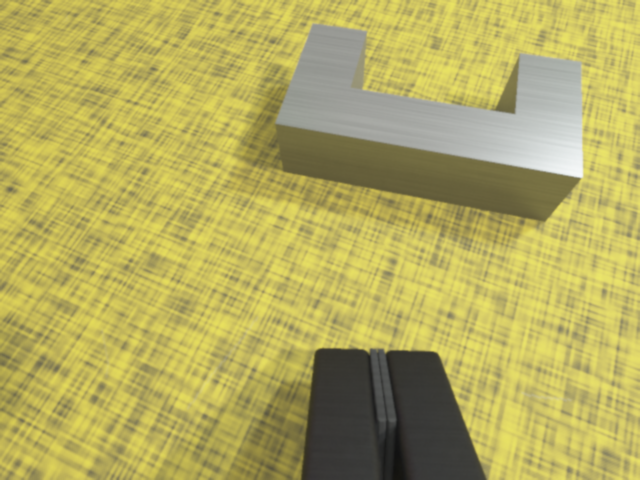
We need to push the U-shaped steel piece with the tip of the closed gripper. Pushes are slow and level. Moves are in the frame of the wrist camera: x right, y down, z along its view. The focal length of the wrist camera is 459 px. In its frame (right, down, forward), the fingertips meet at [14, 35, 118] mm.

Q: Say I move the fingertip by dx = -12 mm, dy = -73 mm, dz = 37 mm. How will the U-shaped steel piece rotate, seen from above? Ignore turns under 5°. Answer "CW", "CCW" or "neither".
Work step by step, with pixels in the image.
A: The push goes from [375, 377] to [326, 130].
In the image, it goes mostly up.
The center of mass is at [423, 130]. Projected to the push's height, it's at [421, 139].
The push's line passes left of the center of mass.
Pushing up, left of the center of mass, turns it clockwise.
Answer: CW
